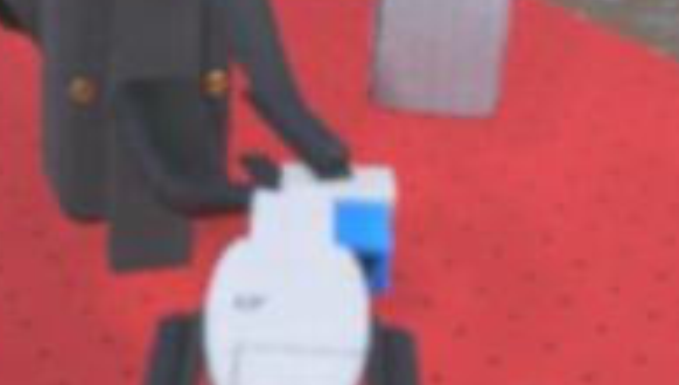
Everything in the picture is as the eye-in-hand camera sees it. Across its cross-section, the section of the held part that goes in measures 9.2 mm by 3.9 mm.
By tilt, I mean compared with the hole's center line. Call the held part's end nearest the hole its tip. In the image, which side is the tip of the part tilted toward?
Right
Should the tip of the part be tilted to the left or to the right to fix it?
The tip should be tilted to the left.
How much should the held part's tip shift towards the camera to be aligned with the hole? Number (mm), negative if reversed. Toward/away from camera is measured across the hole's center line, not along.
-11.6
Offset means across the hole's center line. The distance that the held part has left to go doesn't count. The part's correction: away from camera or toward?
Away from the camera.
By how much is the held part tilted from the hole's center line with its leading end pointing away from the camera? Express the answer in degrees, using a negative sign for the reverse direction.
-4
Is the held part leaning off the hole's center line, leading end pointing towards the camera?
yes
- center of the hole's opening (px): (341,269)
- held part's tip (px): (292,206)
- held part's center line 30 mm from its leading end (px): (285,341)
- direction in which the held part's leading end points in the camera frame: [-0.03, -0.40, 0.92]
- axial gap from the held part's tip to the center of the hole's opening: 5.5 mm
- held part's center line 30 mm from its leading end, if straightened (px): (295,324)
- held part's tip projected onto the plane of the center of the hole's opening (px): (292,189)
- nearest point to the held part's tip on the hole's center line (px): (343,288)
